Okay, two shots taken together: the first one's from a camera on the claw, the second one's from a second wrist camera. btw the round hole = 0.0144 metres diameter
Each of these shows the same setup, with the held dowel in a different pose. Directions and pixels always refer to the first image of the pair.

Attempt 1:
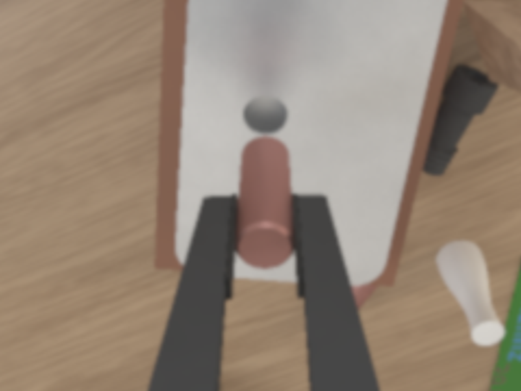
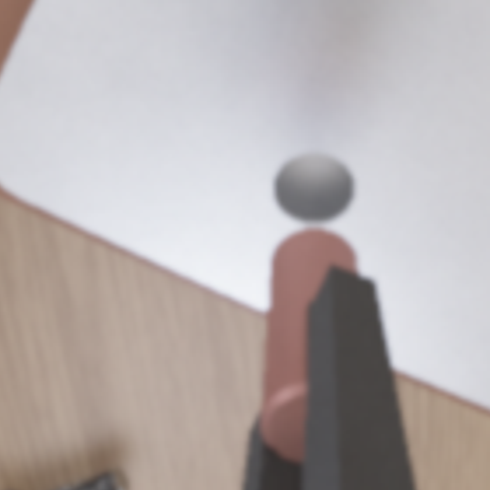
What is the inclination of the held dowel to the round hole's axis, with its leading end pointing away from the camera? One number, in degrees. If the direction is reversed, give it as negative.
-0.1
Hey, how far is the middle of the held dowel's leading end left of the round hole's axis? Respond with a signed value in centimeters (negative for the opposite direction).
0.00
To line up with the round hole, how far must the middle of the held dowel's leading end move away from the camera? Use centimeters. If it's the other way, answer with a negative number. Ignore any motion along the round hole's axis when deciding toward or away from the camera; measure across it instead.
0.00

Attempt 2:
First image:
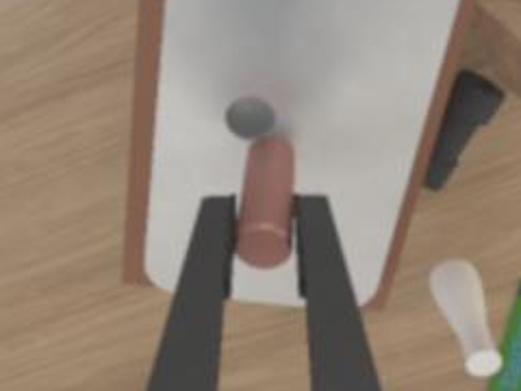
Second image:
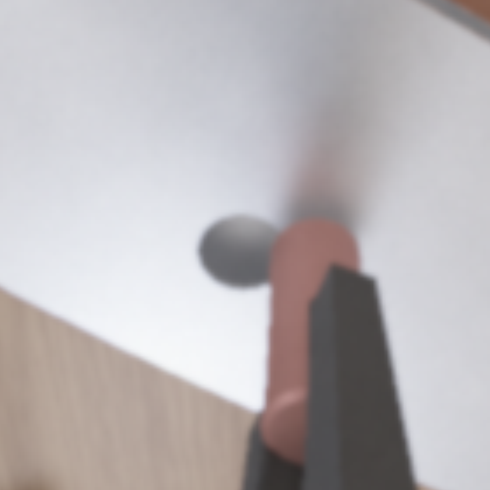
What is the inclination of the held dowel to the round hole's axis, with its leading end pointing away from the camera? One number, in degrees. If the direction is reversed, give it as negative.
-1.1
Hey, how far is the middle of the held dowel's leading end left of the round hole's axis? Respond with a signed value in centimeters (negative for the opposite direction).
-0.62
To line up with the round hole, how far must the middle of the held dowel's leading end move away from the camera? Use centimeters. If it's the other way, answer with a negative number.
-0.99

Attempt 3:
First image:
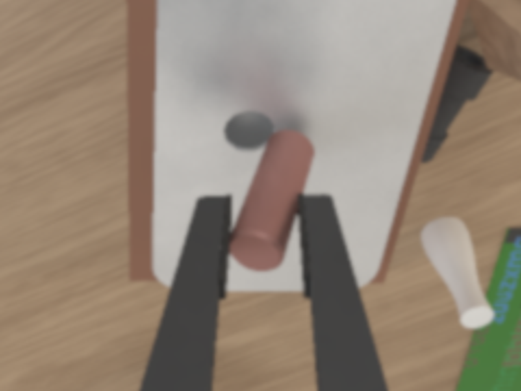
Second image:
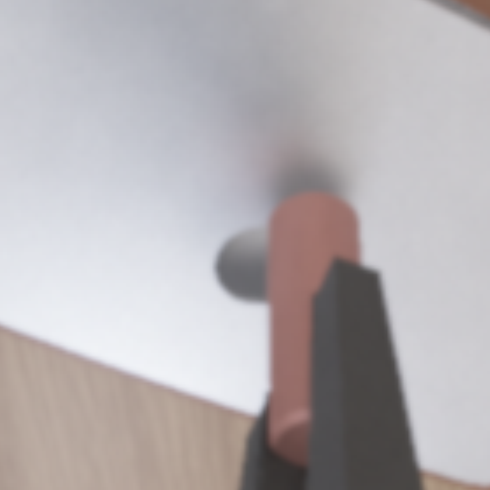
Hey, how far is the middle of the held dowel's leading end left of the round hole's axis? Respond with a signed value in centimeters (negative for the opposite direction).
-1.12
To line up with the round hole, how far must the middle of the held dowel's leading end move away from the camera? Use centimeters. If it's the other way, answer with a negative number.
-0.50

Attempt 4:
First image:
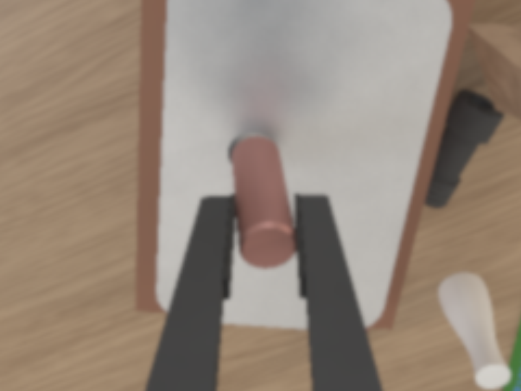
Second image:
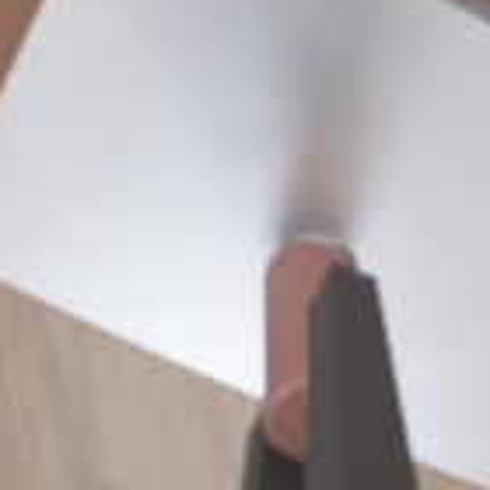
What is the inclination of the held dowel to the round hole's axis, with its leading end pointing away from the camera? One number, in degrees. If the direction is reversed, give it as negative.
0.0
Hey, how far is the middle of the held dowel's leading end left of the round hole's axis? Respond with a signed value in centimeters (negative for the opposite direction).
-0.10
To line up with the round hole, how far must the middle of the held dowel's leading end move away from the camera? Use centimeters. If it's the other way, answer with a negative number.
0.17

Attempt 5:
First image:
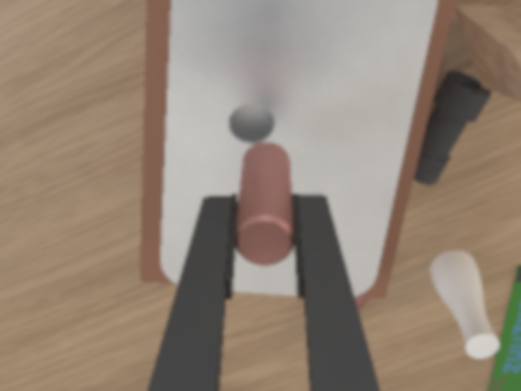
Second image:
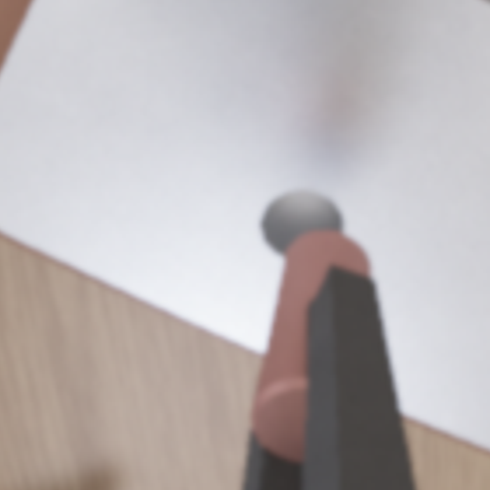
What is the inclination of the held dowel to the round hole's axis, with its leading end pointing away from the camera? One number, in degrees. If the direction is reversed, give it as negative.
4.6
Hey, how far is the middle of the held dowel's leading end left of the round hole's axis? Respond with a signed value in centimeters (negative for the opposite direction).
-0.45
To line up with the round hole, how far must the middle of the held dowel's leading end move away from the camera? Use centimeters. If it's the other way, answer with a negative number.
-0.27
